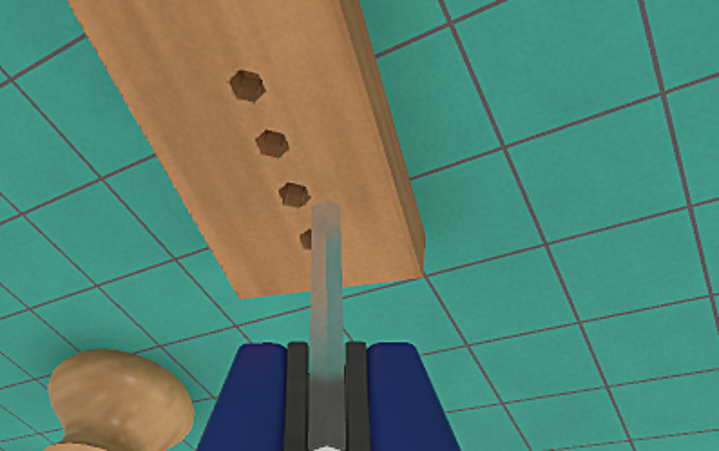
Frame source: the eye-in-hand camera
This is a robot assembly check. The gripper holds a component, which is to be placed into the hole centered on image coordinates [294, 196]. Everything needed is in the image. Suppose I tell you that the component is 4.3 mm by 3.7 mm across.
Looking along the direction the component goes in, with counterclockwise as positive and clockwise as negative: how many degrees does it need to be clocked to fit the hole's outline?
17.3°
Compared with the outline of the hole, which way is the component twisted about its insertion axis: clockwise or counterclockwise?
It's twisted clockwise.
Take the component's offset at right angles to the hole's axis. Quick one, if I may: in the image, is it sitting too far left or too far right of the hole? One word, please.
right
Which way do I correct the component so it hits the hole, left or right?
left
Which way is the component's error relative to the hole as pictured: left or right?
Right
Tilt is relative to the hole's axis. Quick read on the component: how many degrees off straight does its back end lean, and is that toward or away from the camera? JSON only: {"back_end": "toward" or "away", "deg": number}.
{"back_end": "toward", "deg": 4.0}
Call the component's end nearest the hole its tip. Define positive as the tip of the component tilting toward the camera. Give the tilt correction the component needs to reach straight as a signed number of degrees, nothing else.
4.0
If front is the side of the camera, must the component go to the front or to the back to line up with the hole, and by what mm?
To the back, 1.9 mm.
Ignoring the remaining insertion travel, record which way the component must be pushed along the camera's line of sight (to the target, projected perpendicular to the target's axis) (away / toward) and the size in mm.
Away, 1.9 mm
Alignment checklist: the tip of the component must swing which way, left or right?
right
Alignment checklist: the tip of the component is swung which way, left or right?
left
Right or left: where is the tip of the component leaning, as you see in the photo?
left
